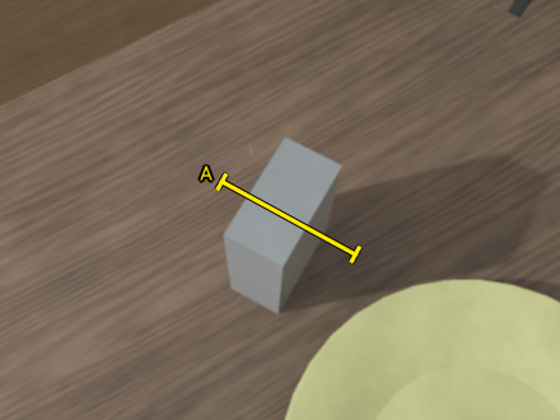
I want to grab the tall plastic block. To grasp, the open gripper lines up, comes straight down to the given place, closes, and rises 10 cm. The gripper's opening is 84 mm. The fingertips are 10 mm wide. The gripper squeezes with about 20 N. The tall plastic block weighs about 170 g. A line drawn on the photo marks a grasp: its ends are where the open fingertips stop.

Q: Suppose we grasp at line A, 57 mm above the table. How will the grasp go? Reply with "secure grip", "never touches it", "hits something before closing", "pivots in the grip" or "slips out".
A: secure grip
